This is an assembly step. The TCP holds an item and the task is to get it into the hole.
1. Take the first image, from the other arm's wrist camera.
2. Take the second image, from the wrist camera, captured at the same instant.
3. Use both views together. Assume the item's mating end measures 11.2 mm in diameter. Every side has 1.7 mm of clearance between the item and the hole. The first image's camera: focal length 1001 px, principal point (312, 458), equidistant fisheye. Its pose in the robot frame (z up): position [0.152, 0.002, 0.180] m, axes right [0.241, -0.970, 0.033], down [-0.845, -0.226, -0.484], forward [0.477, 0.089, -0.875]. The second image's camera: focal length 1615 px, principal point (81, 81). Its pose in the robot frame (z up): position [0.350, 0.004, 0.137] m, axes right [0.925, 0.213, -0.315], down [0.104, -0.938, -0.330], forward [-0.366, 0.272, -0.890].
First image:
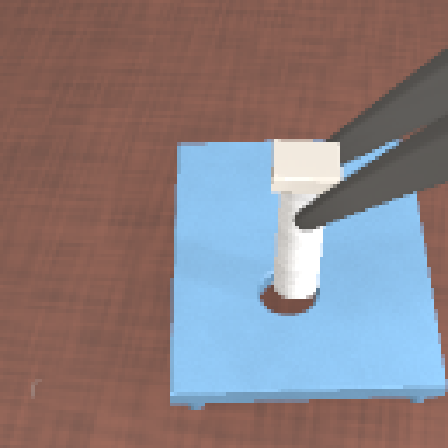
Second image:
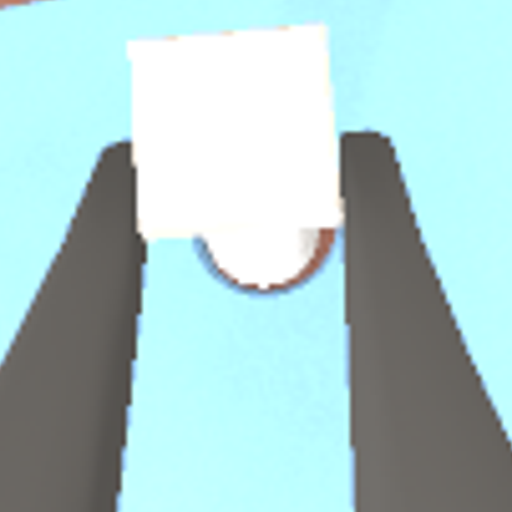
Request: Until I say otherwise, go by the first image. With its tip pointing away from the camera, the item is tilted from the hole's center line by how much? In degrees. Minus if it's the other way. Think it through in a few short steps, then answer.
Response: Tip at (295, 284)
30 mm back along its center line: (303, 190)
If it were straight, that would be at (297, 203)
The difference has a component of 14.0 px away from the camera
At about 3.06 px/mm, that's 14.0 / 3.06 = 4.6 mm
Its upper end leans asin(4.6 / 30) = 9° that way, so its tip points towards the camera
So: -9
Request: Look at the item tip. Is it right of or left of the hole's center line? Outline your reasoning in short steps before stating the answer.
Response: Tip at (295, 284), hole at (287, 290)
Gap along the axis ≈ 2.6 mm
Pushed straight in, it lands at (295, 290)
Its miss has a component of 7.2 px right
Scale that way ≈ 3.89 px/mm
Offset = 7.2 / 3.89 = 1.9 mm
So: Right
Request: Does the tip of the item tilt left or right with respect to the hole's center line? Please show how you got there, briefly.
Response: Tip at (295, 284)
30 mm back along its center line: (303, 190)
If it were straight, that would be at (297, 203)
The difference has a component of 6.0 px right
At about 4.3 px/mm, that's 6.0 / 4.3 = 1.4 mm
Its upper end leans asin(1.4 / 30) = 3° that way, so its tip points left
So: Left
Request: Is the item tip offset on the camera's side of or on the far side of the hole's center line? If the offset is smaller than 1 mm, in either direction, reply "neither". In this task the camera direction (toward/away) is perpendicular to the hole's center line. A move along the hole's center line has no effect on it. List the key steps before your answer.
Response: The first image: tip at (295, 284), hole at (287, 290)
The second image: tip at (262, 230), hole at (266, 219)
Let g be the gap along the axis, d the offset away from the first image's camera, and s the offset to the right in the first image
s ≈ 1.9 mm
In the first image it looks 1.7 mm out along the axis: 0.62 g + 0.78 d = 1.7
In the second image it looks -0.6 mm out along the axis: 0.33 g - 0.55 d - 0.77 s = -0.6
Solving: g = 2.7 mm, d = 0.0 mm
So: neither
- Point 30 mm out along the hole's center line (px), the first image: (289, 211)
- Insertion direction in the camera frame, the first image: [-0.03, 0.48, 0.87]
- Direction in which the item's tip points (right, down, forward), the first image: [-0.08, 0.61, 0.79]
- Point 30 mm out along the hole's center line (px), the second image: (192, 131)
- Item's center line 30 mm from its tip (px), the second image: (241, 153)
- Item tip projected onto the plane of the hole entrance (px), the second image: (268, 236)
